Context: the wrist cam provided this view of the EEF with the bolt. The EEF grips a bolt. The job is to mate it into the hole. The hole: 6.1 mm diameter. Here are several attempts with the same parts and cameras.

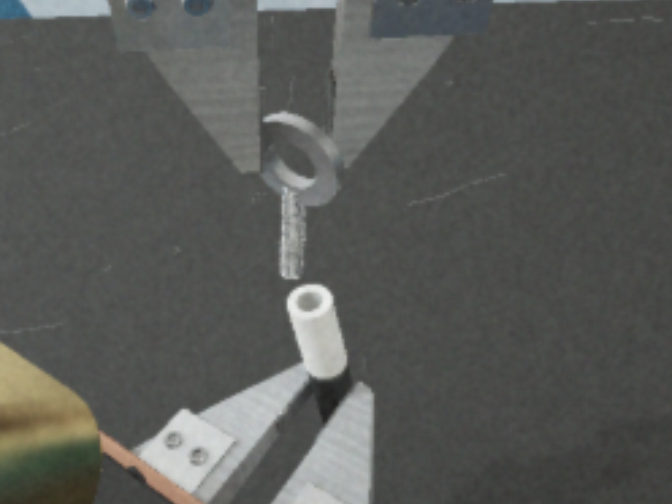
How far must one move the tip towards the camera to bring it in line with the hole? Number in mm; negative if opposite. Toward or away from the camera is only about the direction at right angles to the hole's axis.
6.4
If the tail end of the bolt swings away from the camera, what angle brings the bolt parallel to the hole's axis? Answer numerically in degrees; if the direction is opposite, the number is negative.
12
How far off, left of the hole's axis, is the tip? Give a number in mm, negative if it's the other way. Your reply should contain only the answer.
2.0
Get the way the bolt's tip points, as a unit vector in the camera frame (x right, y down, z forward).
[0.05, 0.71, 0.70]

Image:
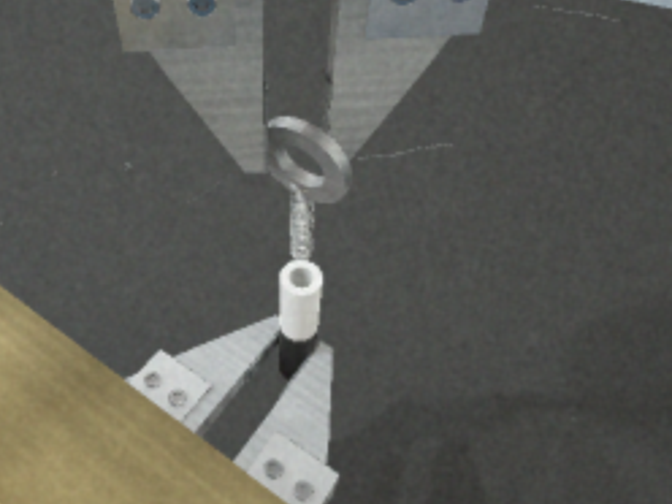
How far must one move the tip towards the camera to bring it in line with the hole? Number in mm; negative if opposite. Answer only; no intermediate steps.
1.3
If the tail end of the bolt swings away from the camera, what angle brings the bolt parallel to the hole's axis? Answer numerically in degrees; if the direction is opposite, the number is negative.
8
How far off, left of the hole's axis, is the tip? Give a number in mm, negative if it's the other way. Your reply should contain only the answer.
0.2
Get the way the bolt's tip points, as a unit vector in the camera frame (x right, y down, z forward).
[0.08, 0.60, 0.80]

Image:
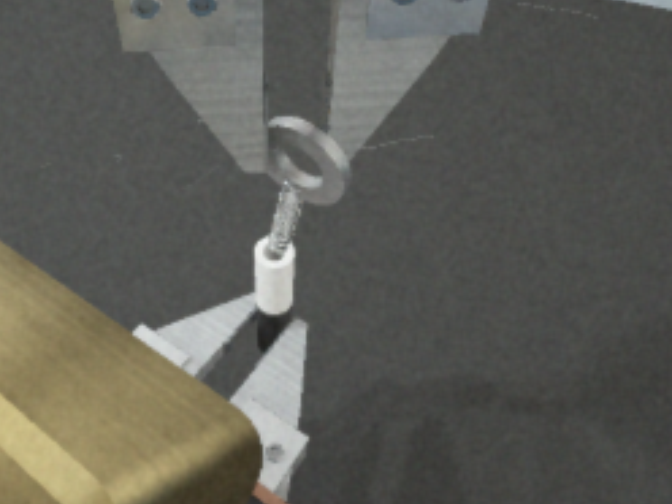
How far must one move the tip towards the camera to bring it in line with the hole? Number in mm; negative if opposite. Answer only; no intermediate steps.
-5.6
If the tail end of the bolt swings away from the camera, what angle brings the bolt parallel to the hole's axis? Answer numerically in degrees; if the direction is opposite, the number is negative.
12
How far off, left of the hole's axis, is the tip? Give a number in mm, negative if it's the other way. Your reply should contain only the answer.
-1.0
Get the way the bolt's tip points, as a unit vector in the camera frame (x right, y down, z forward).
[-0.06, 0.55, 0.84]

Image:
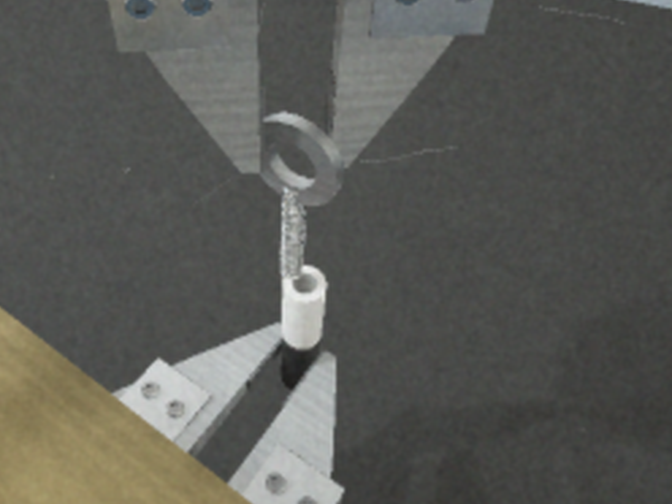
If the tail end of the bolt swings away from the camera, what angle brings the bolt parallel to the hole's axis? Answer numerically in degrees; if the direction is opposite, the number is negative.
0
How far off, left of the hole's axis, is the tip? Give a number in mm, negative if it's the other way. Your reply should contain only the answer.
3.1
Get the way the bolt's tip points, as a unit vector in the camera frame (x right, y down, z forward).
[0.05, 0.71, 0.70]
